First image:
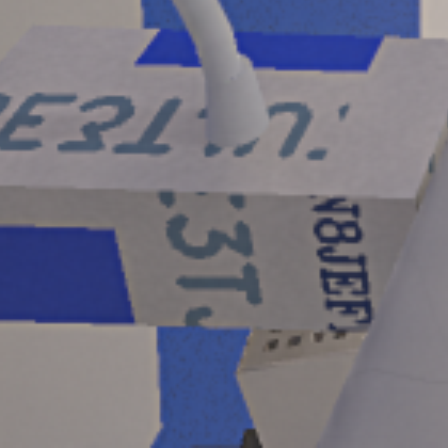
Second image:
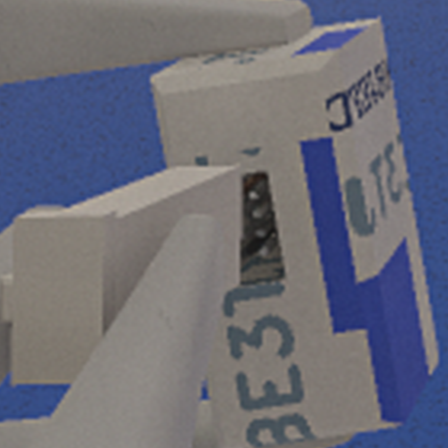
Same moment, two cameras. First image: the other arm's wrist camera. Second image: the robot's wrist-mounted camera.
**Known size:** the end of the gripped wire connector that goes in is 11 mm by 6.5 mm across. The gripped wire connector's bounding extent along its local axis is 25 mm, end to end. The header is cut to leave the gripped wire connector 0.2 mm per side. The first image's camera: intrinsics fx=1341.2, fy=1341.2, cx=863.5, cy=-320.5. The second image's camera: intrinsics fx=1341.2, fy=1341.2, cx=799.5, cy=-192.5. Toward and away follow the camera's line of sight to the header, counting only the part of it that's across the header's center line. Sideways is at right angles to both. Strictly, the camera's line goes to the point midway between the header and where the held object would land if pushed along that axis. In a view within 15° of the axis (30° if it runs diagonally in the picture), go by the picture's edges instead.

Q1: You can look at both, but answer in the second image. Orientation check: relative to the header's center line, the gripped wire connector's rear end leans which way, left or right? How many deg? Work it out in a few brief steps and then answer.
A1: Tip at (208,224)
20 mm back along its center line: (94,281)
If it were straight, that would be at (103,316)
The difference has a component of 9.1 px left
At about 12.51 px/mm, that's 9.1 / 12.51 = 0.7 mm
Its rear end leans asin(0.7 / 20) = 2° that way, so its tip points right
Final answer: Left, 2°

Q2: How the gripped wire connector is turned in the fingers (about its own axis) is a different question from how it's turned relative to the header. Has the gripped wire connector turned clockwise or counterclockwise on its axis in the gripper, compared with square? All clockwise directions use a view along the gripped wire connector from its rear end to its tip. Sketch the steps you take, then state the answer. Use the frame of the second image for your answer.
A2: Across its tip, its midline runs from (208,283) to (208,165)
Square in the fingers, that would run from (202,283) to (214,165)
So it's rolled about 5° counterclockwise
Final answer: Counterclockwise

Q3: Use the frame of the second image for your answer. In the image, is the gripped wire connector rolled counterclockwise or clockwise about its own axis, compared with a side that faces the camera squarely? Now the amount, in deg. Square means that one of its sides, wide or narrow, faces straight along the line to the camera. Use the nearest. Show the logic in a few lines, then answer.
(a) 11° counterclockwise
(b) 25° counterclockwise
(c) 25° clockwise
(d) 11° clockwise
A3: Across its tip, its midline runs from (208,283) to (208,165)
Square to the camera, that would run from (232,277) to (184,171)
So it's rolled about 25° clockwise
Final answer: c

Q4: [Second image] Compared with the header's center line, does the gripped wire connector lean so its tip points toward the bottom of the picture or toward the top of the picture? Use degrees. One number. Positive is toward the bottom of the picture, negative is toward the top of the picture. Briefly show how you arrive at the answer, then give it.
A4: Tip at (208,224)
20 mm back along its center line: (94,281)
If it were straight, that would be at (103,316)
The difference has a component of 33.8 px toward the top of the picture
At about 12.12 px/mm, that's 33.8 / 12.12 = 2.8 mm
Its rear end leans asin(2.8 / 20) = 8° that way, so its tip points toward the bottom of the picture
Final answer: 8

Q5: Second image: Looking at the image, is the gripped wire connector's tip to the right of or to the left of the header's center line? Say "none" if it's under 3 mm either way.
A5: none

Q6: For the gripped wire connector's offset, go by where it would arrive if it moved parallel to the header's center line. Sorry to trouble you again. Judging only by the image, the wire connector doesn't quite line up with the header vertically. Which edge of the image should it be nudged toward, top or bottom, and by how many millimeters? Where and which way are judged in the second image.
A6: Bottom, 3.2 mm

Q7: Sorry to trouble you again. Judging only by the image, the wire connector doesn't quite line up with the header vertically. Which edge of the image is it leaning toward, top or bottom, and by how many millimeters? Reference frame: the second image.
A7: Top, 3.2 mm

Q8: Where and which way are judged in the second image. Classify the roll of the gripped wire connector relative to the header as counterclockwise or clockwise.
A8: Clockwise

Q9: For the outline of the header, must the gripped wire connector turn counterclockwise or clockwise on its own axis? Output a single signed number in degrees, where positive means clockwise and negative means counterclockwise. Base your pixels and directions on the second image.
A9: -7

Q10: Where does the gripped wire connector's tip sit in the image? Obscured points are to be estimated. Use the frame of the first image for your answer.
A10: (308,330)

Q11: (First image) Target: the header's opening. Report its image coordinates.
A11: (262,271)

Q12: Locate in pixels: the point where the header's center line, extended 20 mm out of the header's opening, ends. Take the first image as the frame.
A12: (289,432)

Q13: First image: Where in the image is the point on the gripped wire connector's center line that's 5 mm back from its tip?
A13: (322,370)

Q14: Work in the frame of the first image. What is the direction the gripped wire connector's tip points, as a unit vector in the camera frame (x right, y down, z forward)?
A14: [-0.09, -0.92, -0.38]

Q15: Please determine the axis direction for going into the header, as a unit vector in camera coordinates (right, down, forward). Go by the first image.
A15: [0.05, -0.92, -0.39]

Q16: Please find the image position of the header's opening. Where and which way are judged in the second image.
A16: (242,230)

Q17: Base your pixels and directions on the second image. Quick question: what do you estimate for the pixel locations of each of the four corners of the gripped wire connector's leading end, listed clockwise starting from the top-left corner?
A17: (175,166), (242,164), (242,282), (174,284)

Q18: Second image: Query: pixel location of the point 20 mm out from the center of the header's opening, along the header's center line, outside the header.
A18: (150,317)

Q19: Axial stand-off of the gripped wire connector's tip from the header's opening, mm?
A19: 6.8 mm

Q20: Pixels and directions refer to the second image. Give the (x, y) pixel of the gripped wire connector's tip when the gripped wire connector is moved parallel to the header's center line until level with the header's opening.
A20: (236,199)

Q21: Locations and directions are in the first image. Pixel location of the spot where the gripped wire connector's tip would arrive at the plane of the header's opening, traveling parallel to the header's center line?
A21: (300,273)

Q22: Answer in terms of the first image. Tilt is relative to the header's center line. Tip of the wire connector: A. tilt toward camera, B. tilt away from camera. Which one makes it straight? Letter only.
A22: A

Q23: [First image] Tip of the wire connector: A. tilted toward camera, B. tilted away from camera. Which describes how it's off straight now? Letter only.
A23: B

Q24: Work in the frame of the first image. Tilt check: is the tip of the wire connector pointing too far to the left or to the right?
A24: left

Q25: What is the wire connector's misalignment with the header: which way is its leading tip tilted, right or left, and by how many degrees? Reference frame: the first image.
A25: Left, 7 degrees

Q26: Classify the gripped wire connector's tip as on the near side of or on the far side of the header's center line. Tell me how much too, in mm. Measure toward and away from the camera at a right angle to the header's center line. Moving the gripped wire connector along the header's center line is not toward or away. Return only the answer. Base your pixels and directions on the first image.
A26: Near side, 1.5 mm

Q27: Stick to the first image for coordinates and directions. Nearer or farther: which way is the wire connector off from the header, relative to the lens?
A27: Nearer
